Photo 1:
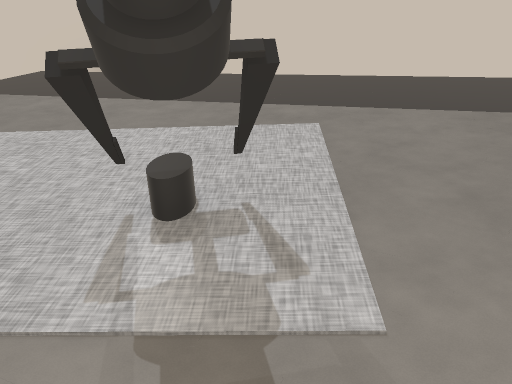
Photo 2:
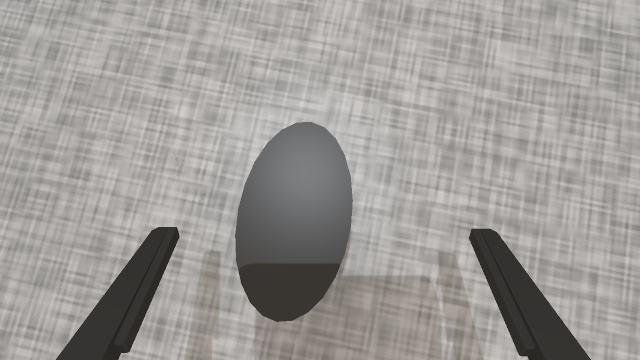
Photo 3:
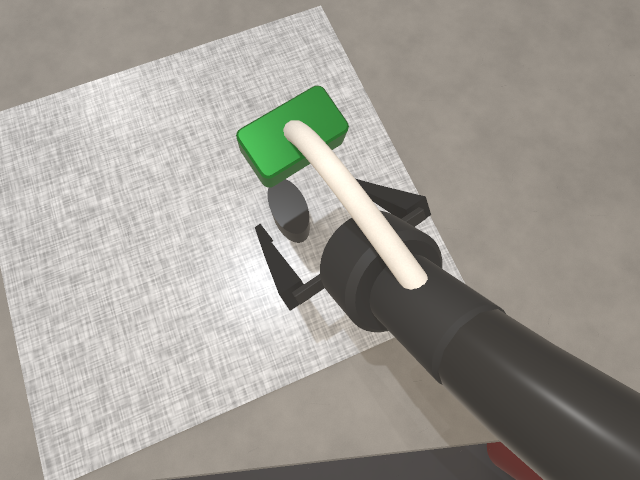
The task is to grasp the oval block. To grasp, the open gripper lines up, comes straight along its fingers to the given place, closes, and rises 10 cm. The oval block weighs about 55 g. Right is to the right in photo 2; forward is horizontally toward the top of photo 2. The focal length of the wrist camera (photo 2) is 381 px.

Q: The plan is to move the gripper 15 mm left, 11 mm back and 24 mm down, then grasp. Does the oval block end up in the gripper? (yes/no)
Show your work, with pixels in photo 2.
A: Open fingertips: [160, 263] and [403, 264]
Their height above the table: 19 mm
Way in: clear.
The fingers overlap it by 23 mm from their tips.
Width at the pads: 30 mm
Once gripped, the pads press on it about 20° from head-on.
Weight: about 55 g
Center of mass: [298, 220]
The pads can hold that.
Answer: yes
